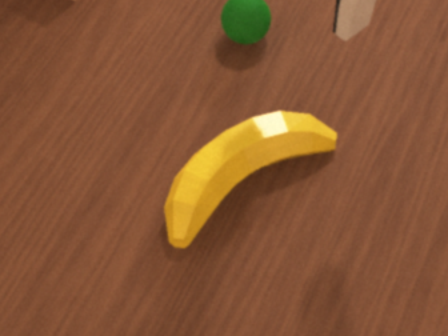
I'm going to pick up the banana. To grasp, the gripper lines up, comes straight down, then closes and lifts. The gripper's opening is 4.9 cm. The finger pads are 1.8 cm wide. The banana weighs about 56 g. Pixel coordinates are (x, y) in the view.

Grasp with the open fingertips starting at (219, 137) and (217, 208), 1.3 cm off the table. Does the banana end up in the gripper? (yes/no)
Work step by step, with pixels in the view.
Way in: a finger hits the banana at (234, 127).
Answer: no
